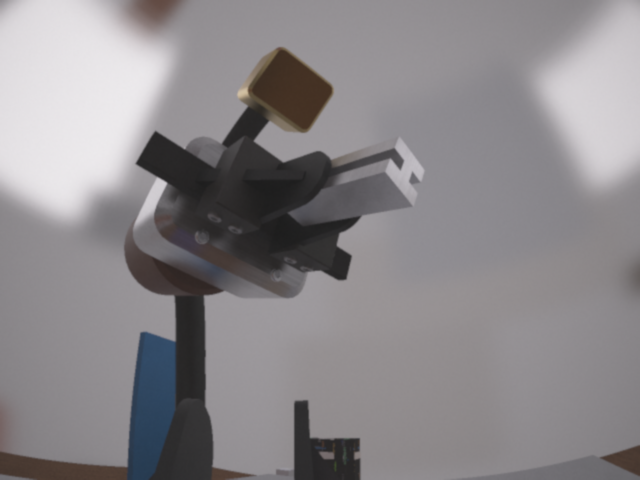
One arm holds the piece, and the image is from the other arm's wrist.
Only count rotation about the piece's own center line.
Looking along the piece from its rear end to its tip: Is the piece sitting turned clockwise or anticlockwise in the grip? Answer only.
Anticlockwise
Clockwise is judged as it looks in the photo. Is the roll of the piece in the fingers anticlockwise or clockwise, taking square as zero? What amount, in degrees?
Clockwise, 9 degrees
